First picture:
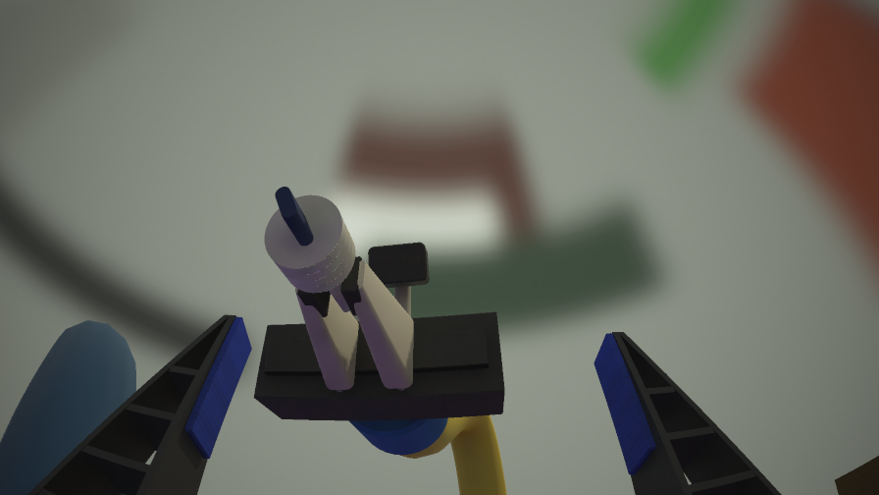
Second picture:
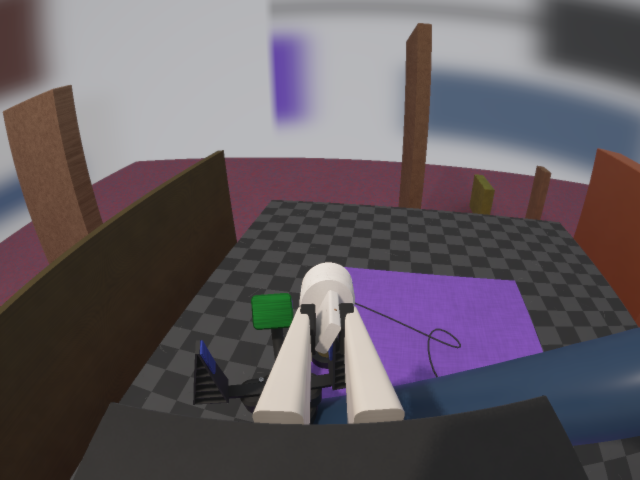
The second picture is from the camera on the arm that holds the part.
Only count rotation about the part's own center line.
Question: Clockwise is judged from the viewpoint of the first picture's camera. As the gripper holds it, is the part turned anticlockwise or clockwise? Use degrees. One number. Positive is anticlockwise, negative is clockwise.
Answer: +26

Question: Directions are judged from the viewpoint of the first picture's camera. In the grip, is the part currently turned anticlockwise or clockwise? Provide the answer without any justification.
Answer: Anticlockwise

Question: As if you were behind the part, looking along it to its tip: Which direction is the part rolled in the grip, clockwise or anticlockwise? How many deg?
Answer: 26° clockwise

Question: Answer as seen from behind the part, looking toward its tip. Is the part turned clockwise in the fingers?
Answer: Yes
